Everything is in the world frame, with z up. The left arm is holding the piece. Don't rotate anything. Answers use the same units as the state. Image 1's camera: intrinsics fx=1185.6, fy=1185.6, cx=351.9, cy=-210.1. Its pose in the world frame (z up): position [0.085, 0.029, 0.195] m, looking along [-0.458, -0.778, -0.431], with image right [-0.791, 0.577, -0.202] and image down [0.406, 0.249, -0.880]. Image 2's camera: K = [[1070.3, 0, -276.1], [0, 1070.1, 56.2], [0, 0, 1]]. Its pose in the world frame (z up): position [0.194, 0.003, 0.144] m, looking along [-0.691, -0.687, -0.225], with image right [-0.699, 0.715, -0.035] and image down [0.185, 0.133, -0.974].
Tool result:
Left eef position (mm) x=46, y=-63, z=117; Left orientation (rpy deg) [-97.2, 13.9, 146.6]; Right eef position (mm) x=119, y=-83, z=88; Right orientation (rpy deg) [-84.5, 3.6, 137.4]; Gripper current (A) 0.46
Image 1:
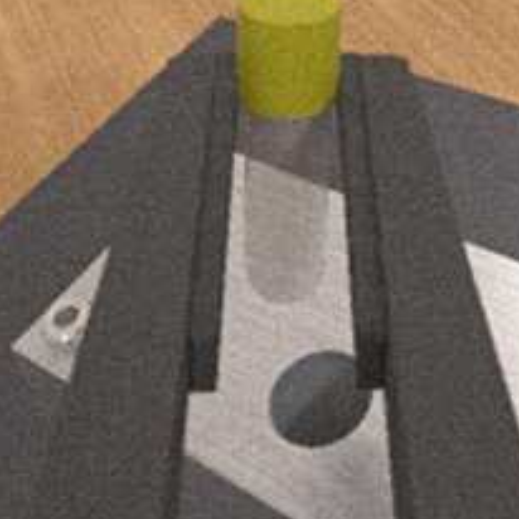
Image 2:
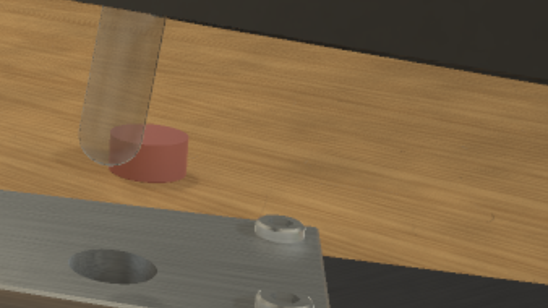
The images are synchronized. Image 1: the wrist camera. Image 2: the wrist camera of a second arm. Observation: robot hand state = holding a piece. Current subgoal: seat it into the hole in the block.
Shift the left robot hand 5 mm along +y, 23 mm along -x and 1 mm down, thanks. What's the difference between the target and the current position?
x=-23, y=5, z=-1
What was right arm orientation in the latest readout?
[-84.5, 3.6, 137.4]
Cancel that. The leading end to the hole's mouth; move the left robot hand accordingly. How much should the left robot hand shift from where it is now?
x=0, y=2, z=-15
